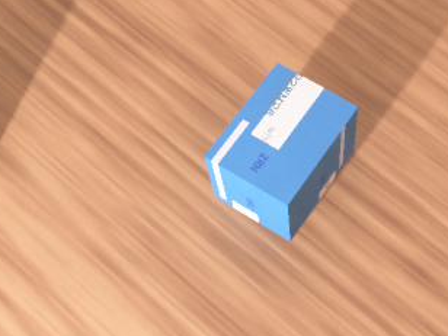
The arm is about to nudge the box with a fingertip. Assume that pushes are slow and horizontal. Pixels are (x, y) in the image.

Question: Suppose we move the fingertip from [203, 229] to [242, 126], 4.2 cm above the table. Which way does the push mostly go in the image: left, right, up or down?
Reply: up

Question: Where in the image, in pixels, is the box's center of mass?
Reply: [284, 153]

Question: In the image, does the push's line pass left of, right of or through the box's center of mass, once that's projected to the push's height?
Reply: Left of it

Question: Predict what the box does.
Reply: It slides, and turns clockwise by about 30° (seen from above).
